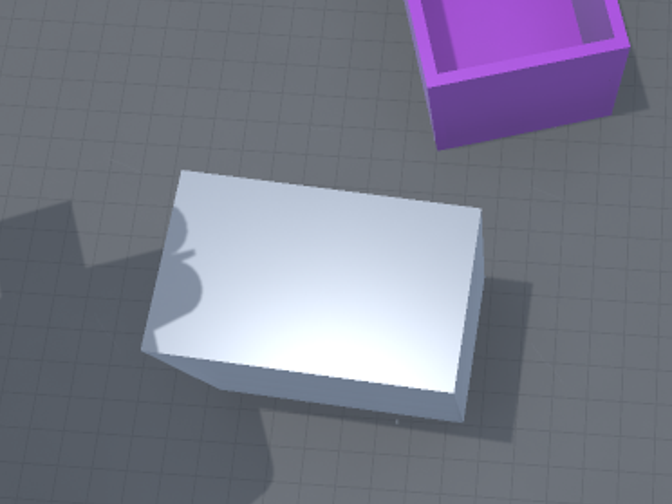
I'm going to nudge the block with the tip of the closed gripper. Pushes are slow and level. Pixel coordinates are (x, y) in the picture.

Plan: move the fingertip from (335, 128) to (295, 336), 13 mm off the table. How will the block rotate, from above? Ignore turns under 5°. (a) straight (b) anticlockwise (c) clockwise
b
